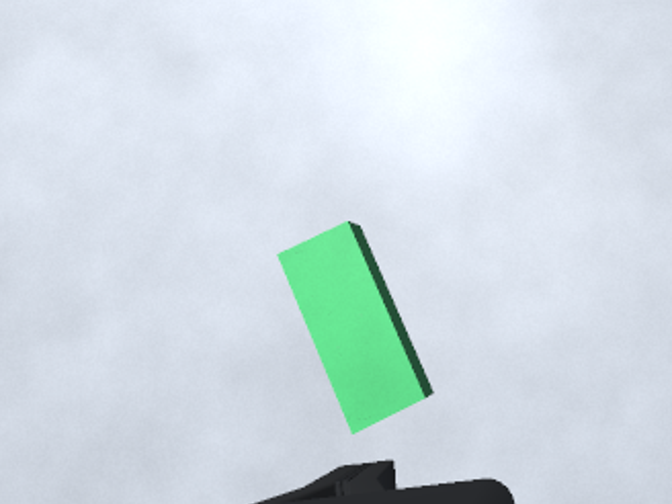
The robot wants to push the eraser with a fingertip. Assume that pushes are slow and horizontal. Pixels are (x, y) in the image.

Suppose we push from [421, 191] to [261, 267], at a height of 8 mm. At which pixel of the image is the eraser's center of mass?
[356, 324]

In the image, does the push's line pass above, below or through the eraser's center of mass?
Above it

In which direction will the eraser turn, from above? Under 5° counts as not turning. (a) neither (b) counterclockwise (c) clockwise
b
